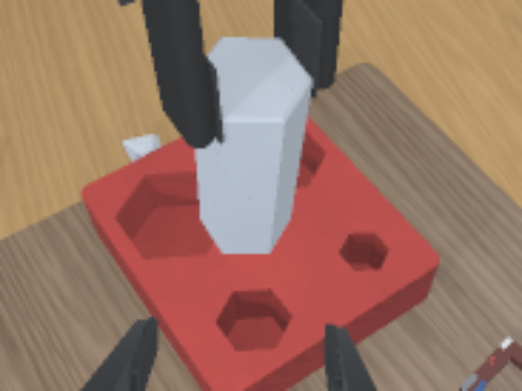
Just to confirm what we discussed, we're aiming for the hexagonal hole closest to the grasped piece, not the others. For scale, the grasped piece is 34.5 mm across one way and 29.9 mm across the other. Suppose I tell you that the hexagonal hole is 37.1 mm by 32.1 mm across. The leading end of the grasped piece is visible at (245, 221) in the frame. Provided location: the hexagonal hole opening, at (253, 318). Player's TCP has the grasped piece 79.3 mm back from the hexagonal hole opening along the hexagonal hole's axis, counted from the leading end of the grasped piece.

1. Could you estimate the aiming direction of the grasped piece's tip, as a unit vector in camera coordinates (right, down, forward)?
[-0.07, 0.41, 0.91]

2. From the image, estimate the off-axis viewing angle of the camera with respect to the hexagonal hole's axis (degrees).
27

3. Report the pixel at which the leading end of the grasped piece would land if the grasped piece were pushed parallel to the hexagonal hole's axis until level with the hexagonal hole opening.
(254, 315)

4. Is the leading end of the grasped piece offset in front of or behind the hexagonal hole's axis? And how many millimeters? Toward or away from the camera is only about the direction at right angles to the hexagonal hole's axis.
2 mm behind

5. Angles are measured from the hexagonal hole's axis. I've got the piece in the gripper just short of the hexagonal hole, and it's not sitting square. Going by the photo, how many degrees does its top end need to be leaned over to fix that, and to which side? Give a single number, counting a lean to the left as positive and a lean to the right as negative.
4°

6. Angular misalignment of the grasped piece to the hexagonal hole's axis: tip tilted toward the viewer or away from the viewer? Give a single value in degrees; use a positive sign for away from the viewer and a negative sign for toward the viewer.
6
